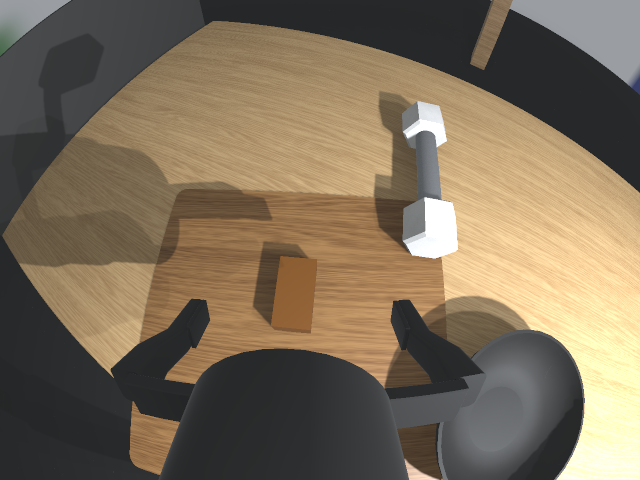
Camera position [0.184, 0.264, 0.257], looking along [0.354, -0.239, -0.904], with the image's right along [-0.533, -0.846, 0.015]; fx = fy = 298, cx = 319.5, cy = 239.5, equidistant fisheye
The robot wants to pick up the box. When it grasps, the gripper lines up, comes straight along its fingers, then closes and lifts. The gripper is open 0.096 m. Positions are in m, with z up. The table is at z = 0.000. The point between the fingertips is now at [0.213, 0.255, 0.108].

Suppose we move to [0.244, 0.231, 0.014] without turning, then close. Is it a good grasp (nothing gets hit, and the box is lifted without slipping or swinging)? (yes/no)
yes

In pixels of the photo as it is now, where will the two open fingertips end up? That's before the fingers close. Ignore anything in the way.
[254, 289] and [366, 289]

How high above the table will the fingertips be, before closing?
0.014 m

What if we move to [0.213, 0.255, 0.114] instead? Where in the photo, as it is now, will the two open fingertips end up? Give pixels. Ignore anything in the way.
[204, 307] and [394, 308]

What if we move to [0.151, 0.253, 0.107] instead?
[270, 414] and [458, 401]

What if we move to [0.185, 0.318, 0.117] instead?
[129, 406] and [318, 428]

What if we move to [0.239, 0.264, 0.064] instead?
[203, 298] and [342, 300]
